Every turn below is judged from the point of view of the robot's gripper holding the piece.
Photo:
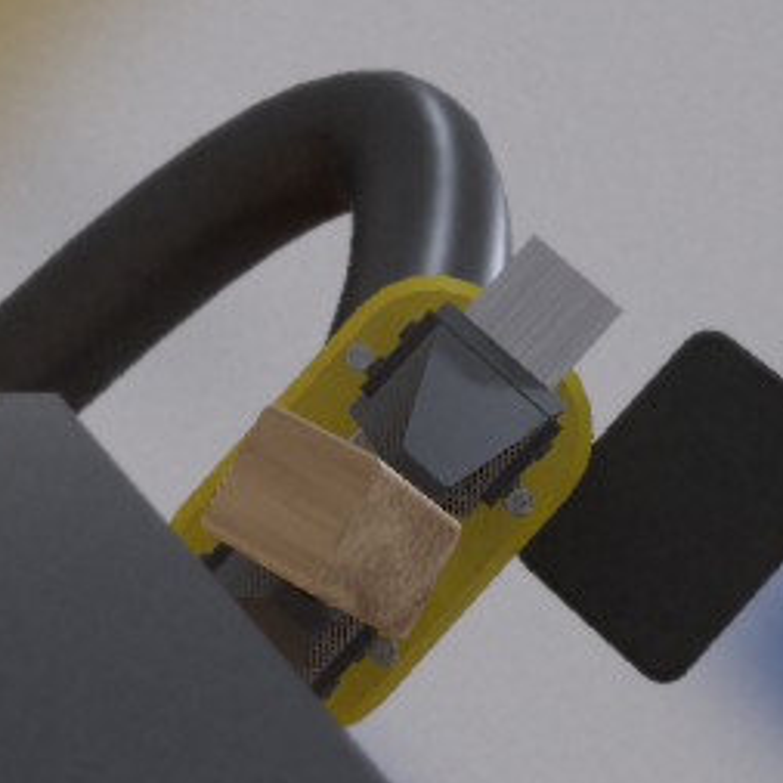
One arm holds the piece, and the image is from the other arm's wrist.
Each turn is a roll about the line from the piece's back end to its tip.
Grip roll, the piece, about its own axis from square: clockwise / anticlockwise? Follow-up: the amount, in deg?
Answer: Clockwise, 15°
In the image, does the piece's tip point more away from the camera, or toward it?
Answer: Toward
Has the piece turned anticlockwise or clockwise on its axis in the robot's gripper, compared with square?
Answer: Clockwise
